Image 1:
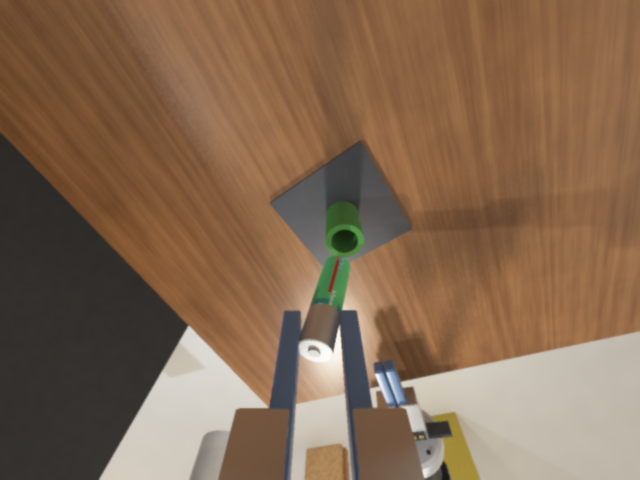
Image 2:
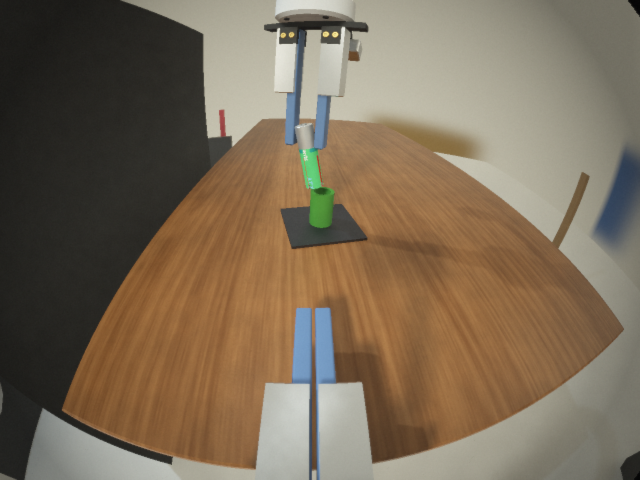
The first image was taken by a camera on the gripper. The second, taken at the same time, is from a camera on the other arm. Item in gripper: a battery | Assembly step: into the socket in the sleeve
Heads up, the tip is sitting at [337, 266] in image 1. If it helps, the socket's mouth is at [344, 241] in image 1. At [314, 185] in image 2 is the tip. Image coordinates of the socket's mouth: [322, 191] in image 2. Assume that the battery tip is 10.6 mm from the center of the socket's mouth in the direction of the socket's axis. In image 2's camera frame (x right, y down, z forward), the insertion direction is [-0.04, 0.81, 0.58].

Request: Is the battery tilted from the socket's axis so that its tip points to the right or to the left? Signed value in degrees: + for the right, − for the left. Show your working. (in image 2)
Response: Tip at [314, 185]
50 mm back along its center line: [306, 139]
If it were straight, that would be at [316, 139]
The difference has a component of 10.4 px to the left
At about 1.03 px/mm, that's 10.4 / 1.03 = 10.1 mm
Its tail end leans asin(10.1 / 50) = 12° that way, so its tip points to the right
Answer: 12
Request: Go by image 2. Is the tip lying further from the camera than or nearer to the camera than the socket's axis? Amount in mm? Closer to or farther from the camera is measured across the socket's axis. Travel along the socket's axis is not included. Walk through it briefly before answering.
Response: Image 2: tip at [314, 185], socket at [322, 191]
Image 1: tip at [337, 266], socket at [344, 241]
Let g be the gap along the axis, d the offset away from image 2's camera, and s the offset to the right in image 2
s ≈ -8.6 mm
In image 2 it looks 5.3 mm out along the axis: 0.92 g + 0.4 d + 0.01 s = 5.3
In image 1 it looks 16.1 mm out along the axis: 0.52 g - 0.84 d - 0.17 s = 16.1
Solving: g = 10.6 mm, d = -10.9 mm
Answer: nearer, 10.9 mm
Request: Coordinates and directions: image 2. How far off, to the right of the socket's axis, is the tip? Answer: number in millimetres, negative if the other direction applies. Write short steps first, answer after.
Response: Tip at [314, 185], socket at [322, 191]
Gap along the axis ≈ 10.6 mm
Pushed straight in, it lands at [314, 194]
Its miss has a component of 7.9 px to the left
Scale that way ≈ 0.92 px/mm
Offset = 7.9 / 0.92 = 8.6 mm
Answer: -8.6
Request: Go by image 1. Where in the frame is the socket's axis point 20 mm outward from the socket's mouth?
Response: [345, 258]
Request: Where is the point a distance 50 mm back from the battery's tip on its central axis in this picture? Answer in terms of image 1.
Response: [321, 326]
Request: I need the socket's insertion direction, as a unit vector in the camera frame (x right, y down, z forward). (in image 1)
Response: [0.03, -0.51, 0.86]
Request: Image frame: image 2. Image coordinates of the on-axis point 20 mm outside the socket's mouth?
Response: [323, 174]
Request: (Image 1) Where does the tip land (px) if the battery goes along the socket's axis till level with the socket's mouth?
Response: [337, 257]
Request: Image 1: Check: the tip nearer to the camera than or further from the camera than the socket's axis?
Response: further
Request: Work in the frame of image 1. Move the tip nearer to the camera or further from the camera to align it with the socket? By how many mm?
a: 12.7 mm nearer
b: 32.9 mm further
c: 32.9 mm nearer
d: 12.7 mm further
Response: a
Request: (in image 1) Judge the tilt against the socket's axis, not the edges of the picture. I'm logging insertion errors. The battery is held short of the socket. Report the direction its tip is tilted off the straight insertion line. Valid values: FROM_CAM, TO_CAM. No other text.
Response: TO_CAM
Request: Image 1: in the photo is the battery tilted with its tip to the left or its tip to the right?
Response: right
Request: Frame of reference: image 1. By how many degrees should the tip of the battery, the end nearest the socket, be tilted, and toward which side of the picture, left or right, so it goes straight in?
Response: 11° to the left
